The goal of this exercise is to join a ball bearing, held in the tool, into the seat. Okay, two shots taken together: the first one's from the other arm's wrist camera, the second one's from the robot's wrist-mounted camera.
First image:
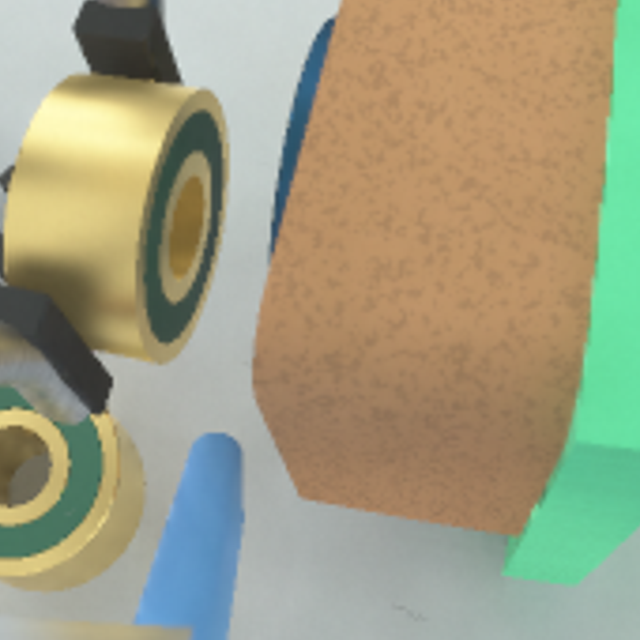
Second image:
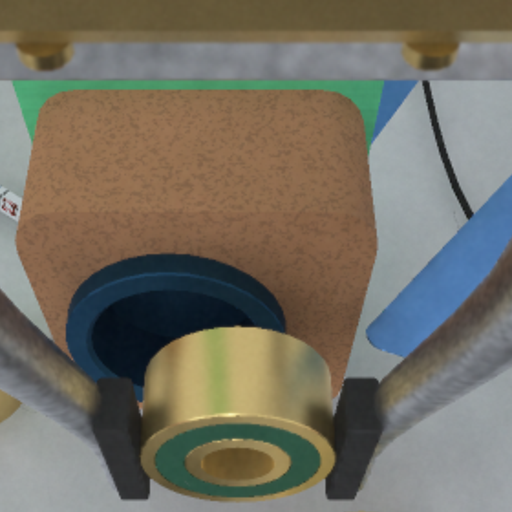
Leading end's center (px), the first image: (187, 227)
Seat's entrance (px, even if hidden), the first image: (313, 184)
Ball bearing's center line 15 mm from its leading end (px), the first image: (98, 211)
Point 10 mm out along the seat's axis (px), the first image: (255, 175)
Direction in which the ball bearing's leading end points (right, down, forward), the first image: [0.97, 0.14, -0.20]
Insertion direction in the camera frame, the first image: [0.97, 0.14, -0.20]
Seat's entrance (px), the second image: (177, 351)
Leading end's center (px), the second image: (237, 385)
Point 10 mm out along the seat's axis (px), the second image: (176, 384)
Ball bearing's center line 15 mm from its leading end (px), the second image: (237, 442)
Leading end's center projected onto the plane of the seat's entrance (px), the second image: (237, 330)
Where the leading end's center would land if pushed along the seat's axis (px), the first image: (286, 244)
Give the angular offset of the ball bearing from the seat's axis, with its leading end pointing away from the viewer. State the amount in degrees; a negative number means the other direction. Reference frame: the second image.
0
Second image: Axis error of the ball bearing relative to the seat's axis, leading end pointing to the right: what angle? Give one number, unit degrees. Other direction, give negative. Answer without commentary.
0
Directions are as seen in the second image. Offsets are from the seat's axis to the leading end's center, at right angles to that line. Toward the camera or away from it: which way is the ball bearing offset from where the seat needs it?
Toward
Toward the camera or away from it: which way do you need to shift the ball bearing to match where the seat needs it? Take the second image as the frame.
Away
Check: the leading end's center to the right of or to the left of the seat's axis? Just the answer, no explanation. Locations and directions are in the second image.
Right
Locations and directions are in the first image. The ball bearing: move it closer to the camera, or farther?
Farther
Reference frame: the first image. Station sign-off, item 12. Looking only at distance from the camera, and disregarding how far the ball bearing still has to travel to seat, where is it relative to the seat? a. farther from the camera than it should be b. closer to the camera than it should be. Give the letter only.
b
